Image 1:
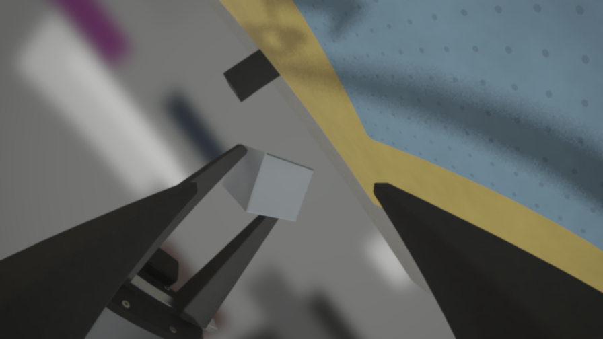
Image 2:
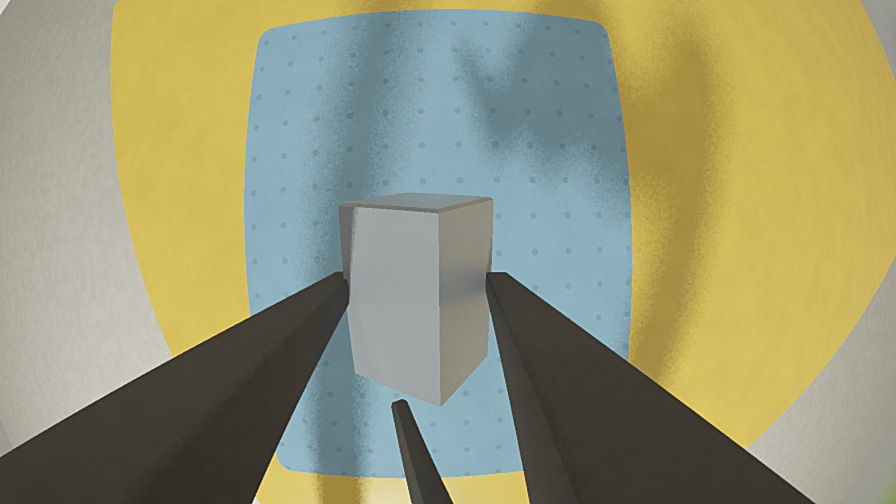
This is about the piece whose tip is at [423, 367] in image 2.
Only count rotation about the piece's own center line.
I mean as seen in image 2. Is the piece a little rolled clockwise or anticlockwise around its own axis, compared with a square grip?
clockwise
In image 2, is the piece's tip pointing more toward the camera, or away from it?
away
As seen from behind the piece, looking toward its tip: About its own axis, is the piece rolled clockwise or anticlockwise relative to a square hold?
clockwise
